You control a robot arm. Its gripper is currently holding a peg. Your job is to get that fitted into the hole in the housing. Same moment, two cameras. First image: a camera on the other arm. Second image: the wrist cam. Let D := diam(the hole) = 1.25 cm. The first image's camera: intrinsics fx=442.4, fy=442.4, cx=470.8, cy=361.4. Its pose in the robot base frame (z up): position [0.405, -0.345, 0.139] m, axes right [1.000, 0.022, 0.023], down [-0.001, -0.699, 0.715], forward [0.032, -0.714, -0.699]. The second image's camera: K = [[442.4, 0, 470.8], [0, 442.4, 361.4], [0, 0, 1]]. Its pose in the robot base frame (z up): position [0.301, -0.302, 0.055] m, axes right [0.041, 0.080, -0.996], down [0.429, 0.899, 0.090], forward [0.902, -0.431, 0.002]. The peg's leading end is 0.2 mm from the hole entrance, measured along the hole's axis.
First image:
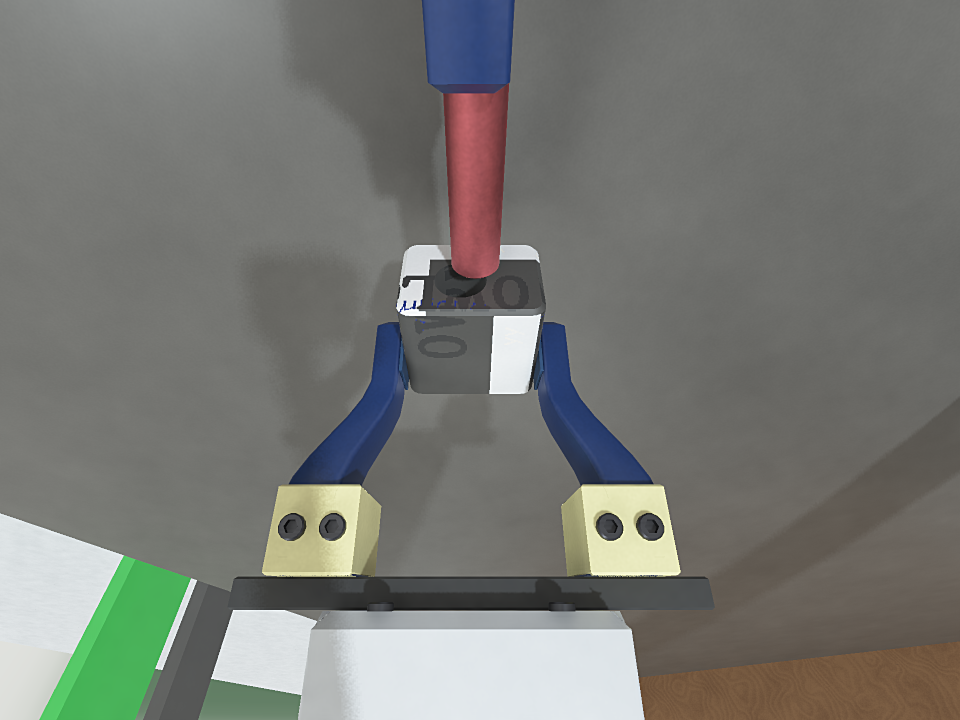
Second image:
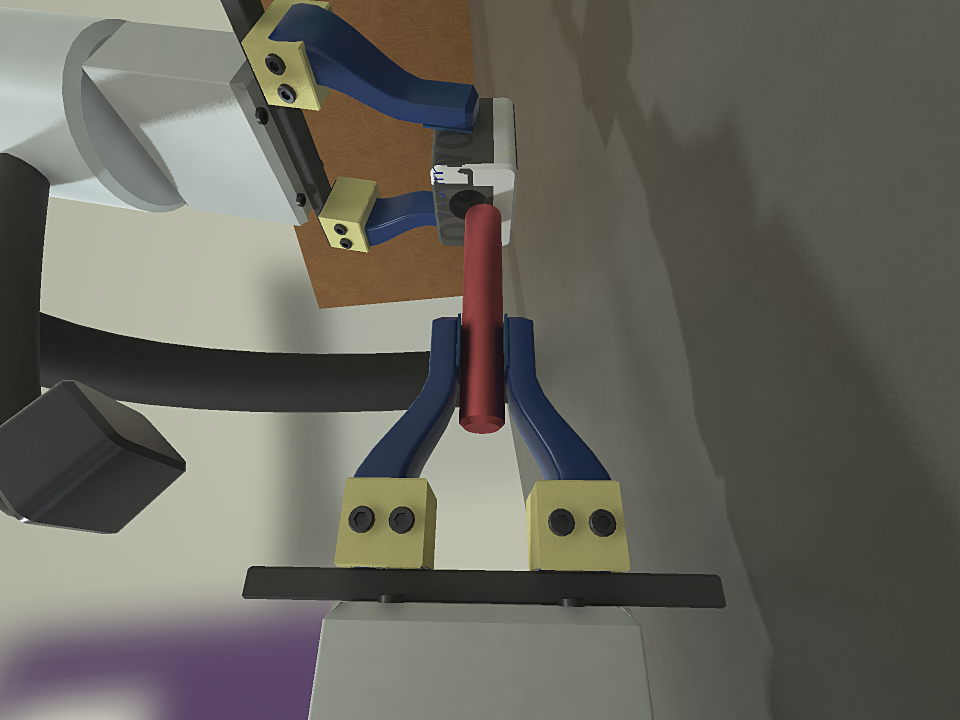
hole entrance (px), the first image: (460, 279)
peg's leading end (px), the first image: (475, 266)
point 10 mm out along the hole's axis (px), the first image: (459, 244)
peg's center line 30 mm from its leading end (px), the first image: (475, 142)
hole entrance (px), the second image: (468, 205)
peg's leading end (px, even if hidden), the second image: (483, 214)
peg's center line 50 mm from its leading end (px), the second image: (482, 350)
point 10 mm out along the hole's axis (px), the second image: (468, 229)
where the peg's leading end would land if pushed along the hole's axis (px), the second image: (483, 214)
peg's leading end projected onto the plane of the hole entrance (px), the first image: (475, 267)
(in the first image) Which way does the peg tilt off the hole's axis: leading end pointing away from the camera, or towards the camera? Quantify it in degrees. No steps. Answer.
0°
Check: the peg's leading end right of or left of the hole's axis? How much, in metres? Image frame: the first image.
right, 0.0036 m
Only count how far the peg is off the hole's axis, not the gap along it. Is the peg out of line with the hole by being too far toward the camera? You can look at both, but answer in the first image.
No
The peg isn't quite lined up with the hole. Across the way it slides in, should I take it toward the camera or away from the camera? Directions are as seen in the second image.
toward
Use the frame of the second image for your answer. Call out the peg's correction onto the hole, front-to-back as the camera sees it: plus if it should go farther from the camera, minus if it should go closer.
-3.5 mm
